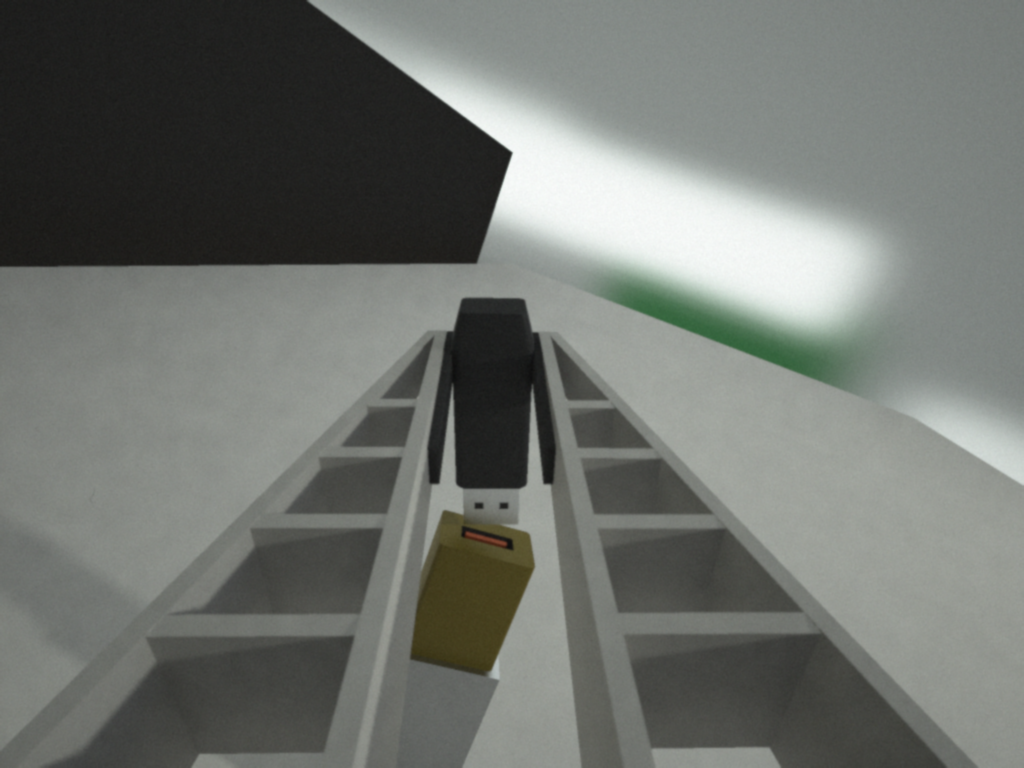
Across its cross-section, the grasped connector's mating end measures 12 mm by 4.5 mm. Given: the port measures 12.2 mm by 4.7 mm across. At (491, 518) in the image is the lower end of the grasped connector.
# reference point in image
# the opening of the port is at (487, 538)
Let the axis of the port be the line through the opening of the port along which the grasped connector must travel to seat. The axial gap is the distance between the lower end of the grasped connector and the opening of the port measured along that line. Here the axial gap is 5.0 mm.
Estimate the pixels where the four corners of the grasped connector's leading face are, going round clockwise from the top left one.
(464, 511), (518, 511), (518, 525), (463, 525)
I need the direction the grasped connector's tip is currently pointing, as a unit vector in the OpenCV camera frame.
[-0.02, 0.87, 0.50]
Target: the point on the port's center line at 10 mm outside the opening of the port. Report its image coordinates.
(502, 500)
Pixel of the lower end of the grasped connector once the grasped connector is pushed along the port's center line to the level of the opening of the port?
(484, 537)
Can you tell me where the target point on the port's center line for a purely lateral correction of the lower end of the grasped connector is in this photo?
(494, 519)
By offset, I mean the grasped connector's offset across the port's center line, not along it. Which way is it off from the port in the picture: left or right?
Left
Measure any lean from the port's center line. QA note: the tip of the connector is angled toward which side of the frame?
Right
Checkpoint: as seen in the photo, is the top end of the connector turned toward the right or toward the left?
left
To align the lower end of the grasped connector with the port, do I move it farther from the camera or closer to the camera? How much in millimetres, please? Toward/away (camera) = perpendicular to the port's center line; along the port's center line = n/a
0.1 mm farther
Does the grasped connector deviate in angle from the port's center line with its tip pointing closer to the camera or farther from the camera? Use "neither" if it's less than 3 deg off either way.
Farther
